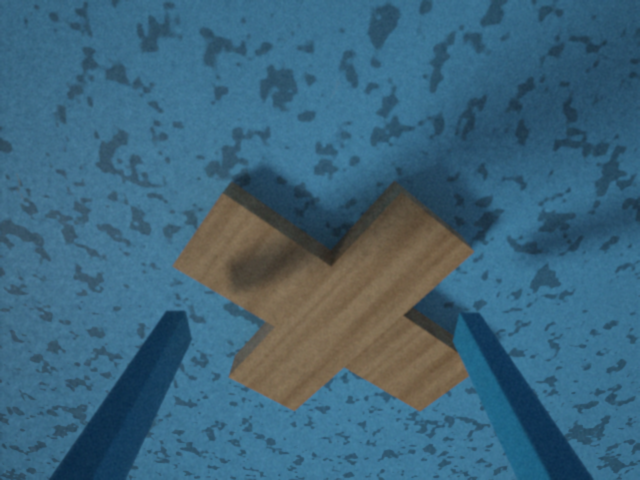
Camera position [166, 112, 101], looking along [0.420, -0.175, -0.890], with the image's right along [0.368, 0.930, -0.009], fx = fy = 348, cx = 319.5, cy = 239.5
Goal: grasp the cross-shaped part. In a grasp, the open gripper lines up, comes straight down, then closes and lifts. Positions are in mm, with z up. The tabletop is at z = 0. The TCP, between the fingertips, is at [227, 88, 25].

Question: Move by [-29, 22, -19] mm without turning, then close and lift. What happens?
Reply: A finger hits the cross-shaped part on the way in.

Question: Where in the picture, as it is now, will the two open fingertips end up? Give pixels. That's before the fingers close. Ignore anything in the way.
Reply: [223, 185] and [487, 186]

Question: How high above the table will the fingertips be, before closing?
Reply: 5 mm

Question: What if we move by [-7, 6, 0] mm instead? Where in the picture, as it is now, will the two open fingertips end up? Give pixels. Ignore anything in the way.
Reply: [193, 302] and [471, 303]
